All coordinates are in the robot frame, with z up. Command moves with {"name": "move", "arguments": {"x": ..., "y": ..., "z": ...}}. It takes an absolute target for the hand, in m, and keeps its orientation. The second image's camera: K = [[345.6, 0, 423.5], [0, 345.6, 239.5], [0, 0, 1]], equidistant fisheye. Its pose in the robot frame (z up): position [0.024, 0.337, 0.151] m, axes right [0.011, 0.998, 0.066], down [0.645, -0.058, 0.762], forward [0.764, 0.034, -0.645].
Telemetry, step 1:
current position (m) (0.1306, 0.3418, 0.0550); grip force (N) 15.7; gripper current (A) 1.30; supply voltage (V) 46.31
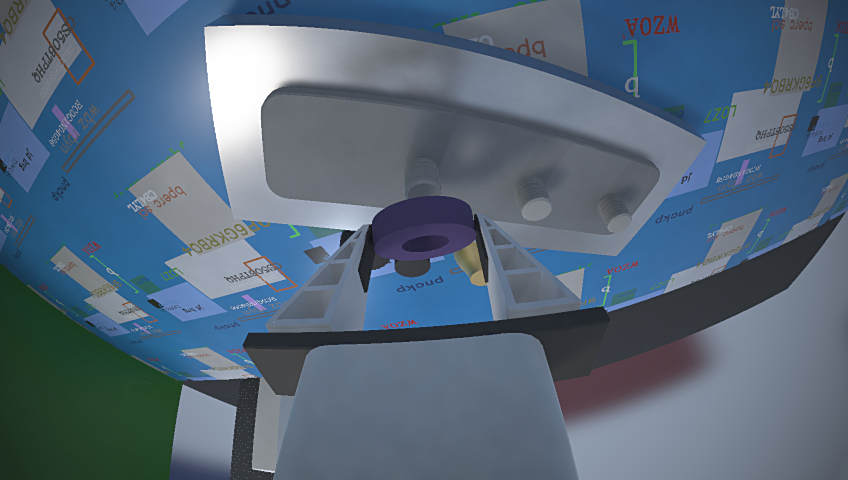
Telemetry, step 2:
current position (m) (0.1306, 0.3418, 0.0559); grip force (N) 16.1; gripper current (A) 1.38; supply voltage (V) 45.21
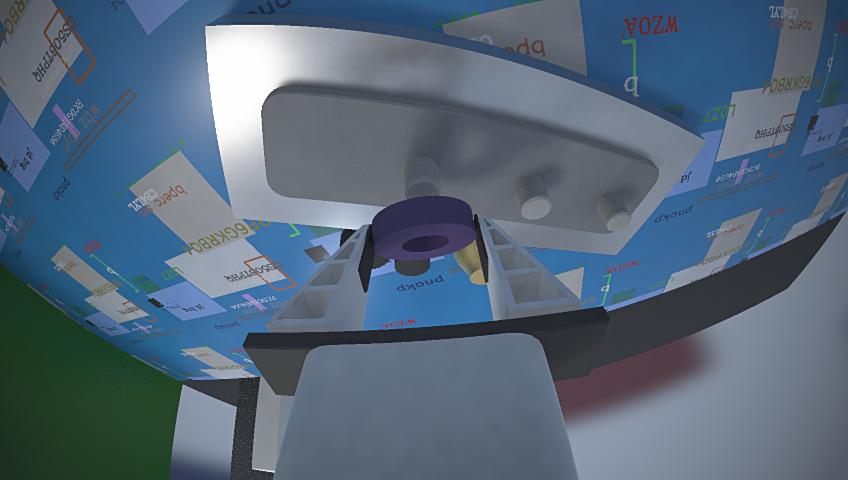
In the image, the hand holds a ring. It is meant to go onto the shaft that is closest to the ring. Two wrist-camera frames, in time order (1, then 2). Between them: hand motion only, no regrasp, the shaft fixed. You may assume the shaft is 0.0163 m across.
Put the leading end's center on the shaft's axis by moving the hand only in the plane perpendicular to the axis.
{"name": "move", "arguments": {"x": 0.1311, "y": 0.3434, "z": 0.0559}}
